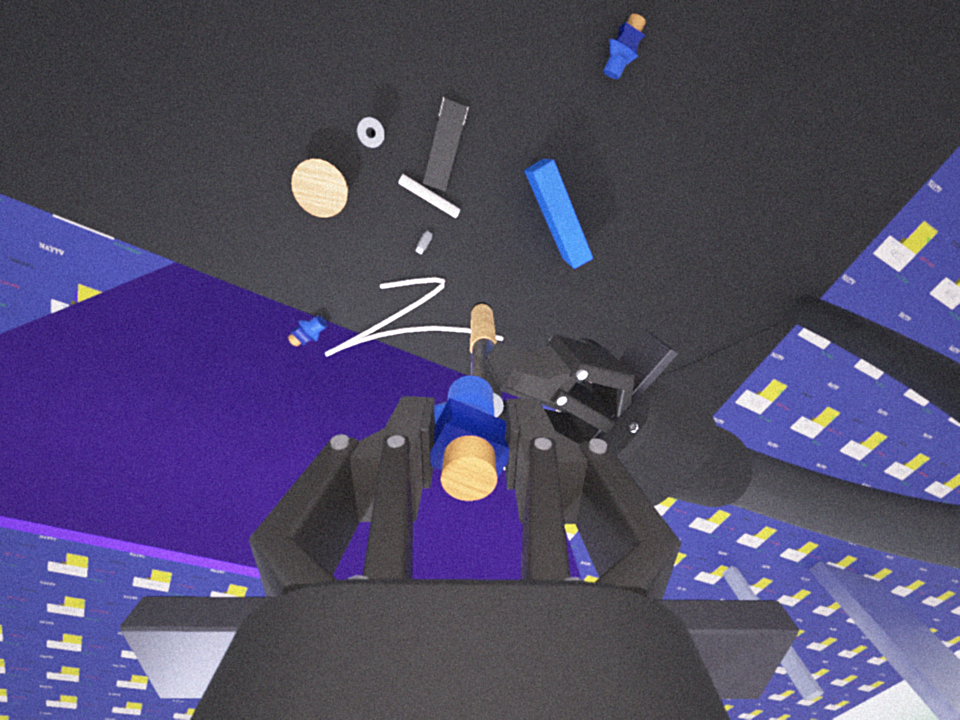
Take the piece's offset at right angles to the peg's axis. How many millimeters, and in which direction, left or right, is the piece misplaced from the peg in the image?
6.6 mm, left
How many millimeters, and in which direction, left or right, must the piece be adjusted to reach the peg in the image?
6.6 mm, right
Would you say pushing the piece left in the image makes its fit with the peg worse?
Yes
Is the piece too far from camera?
No
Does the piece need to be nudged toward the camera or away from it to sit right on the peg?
Away from it
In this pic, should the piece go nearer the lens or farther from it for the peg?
Farther
